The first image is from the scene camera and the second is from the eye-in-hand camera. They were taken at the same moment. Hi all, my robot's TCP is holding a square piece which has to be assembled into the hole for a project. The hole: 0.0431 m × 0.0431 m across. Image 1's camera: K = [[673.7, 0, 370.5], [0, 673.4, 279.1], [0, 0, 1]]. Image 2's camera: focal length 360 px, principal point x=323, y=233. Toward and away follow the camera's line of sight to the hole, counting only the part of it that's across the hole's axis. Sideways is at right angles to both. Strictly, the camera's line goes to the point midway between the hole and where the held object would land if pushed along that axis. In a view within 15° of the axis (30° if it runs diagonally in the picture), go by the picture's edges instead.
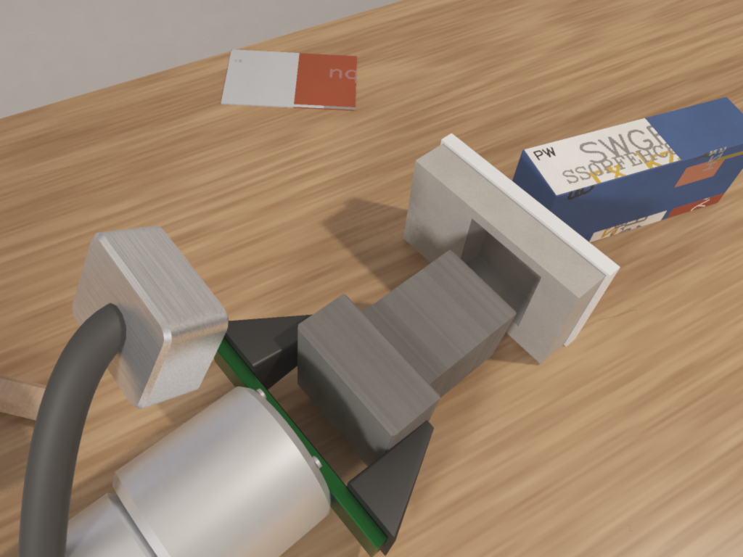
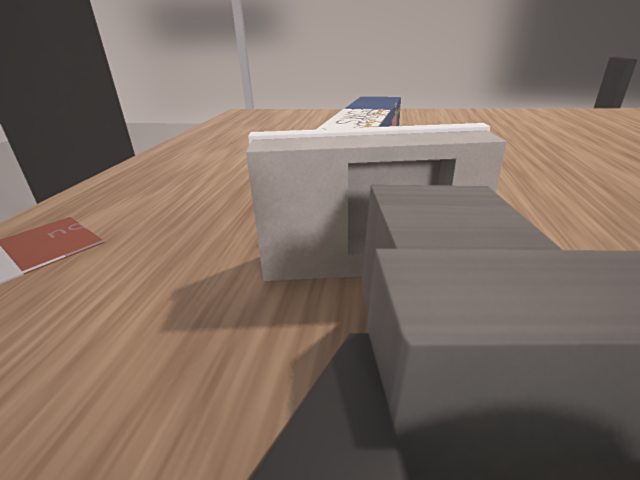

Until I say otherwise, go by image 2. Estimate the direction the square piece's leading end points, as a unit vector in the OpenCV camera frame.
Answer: [-0.04, -0.48, 0.87]
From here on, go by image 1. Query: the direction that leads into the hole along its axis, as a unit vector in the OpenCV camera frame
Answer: [0.75, -0.52, 0.40]
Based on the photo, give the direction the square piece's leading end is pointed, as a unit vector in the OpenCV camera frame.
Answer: [0.75, -0.52, 0.40]
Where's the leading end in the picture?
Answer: x=473, y=302
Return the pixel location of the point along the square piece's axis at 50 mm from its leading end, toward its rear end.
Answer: x=395, y=363
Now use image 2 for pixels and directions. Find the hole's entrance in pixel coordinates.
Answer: x=398, y=209
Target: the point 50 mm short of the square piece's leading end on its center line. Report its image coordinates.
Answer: x=471, y=329
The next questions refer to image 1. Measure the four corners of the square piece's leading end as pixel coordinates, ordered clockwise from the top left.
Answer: x=452, y=251, x=515, y=311, x=493, y=350, x=437, y=294
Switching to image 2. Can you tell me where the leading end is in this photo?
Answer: x=419, y=235
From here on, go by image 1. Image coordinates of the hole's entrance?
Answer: x=495, y=273
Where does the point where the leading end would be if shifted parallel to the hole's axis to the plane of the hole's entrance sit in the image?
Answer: x=501, y=281
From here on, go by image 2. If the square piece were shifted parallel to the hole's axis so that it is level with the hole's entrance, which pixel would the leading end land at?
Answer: x=407, y=213
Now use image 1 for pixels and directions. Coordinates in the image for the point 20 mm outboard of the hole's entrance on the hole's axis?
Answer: x=466, y=295
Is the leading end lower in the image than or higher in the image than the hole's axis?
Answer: Lower
